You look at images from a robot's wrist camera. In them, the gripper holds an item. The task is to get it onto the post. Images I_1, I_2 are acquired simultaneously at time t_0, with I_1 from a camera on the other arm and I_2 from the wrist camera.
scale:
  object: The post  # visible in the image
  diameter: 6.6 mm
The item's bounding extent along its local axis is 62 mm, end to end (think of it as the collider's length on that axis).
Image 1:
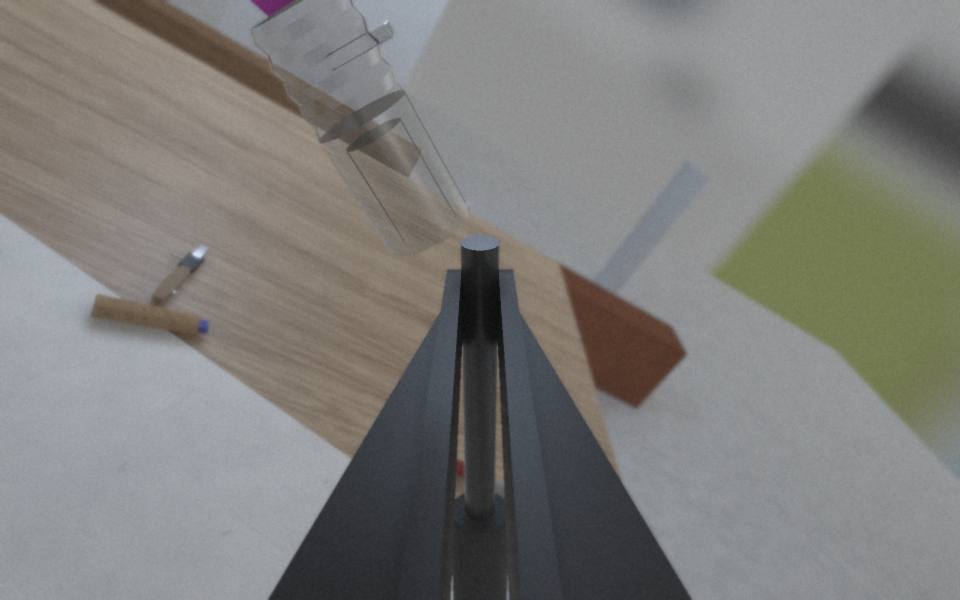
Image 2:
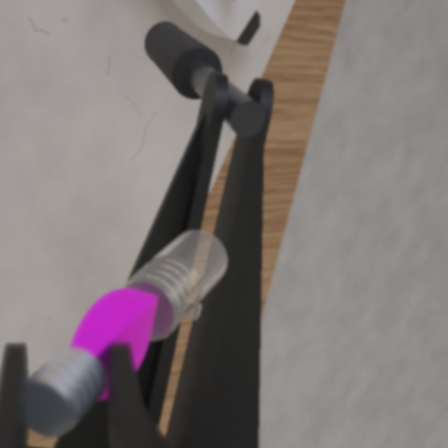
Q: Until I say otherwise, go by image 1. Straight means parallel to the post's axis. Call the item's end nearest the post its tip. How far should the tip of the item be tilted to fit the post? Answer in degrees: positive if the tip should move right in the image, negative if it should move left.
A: -26.8°
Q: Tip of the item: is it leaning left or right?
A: Right.
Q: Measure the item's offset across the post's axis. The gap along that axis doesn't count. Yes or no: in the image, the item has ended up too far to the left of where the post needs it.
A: Yes
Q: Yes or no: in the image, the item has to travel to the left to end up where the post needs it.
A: No
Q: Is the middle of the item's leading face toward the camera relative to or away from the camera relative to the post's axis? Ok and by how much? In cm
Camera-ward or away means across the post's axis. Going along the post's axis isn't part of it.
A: Toward, 2.39 cm
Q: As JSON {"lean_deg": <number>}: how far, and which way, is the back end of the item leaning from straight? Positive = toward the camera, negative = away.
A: {"lean_deg": 3.0}
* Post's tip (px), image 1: (480, 242)
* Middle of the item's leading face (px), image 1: (430, 229)
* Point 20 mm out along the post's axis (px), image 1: (480, 121)
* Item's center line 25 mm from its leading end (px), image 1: (311, 32)
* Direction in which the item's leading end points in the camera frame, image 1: [0.45, 0.75, 0.48]
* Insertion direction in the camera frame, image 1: [0.00, 0.88, 0.48]
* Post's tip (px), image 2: (247, 119)
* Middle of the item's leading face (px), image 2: (198, 258)
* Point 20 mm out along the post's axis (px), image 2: (272, 141)
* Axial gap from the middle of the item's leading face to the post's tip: 1.20 cm
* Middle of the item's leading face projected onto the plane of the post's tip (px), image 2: (189, 238)
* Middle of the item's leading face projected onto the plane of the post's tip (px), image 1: (434, 313)
